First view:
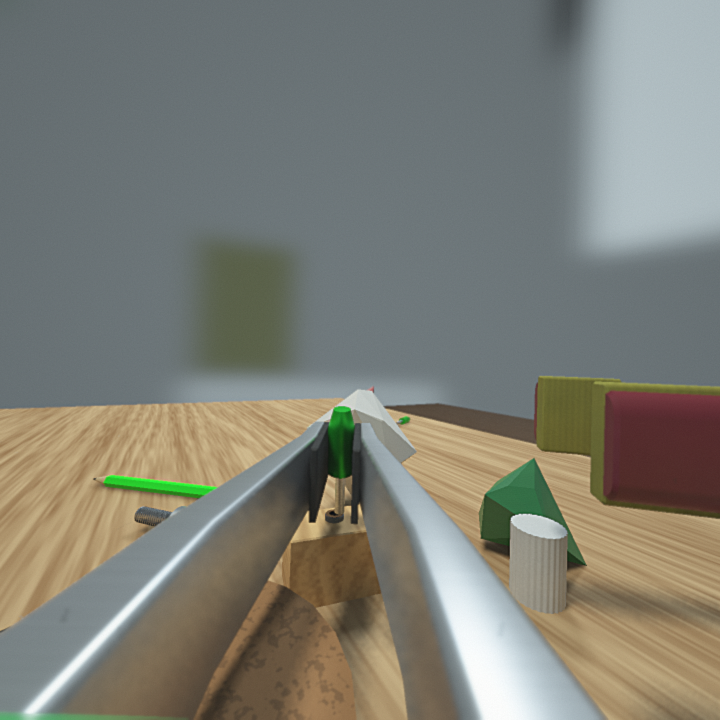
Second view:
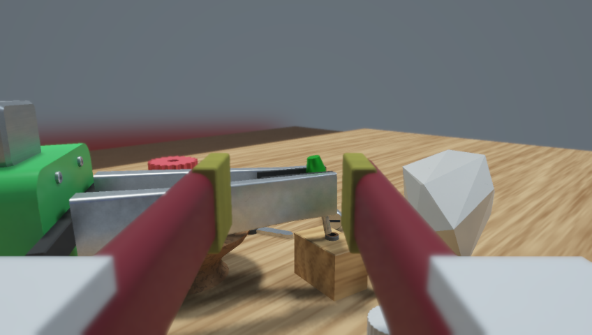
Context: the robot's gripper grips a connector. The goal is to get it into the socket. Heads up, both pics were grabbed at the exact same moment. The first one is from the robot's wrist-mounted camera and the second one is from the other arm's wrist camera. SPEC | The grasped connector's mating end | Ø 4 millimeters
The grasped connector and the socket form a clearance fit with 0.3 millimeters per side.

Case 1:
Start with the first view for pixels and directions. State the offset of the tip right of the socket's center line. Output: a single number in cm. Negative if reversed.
+0.2

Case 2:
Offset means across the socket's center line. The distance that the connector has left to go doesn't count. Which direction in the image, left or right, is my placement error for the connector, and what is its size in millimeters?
Right, 2 mm

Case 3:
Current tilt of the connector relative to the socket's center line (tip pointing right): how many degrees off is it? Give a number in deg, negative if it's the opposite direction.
+1

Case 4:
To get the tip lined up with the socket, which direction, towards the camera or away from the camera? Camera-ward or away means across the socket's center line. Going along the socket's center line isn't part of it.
Away

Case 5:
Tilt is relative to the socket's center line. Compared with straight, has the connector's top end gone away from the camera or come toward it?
Toward

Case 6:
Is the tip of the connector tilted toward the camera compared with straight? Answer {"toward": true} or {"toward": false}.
{"toward": false}
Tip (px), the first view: [339, 512]
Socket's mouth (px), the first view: [334, 513]
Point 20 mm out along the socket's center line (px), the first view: [336, 464]
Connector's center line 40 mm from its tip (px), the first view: [341, 418]
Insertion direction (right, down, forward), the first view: [-0.03, 1.00, -0.01]
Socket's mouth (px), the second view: [332, 234]
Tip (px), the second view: [328, 233]
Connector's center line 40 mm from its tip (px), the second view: [314, 164]
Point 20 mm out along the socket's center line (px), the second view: [332, 199]
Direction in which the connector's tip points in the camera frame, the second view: [0.20, 0.94, 0.26]
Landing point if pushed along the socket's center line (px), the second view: [328, 236]
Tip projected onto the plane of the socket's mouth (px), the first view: [339, 516]
